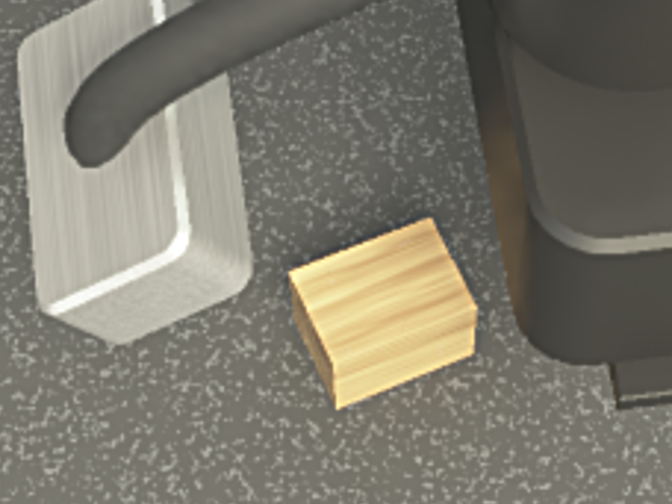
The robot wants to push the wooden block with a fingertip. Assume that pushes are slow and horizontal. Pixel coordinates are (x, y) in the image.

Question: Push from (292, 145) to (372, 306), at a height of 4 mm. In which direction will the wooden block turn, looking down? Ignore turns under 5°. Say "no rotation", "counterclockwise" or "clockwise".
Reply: no rotation
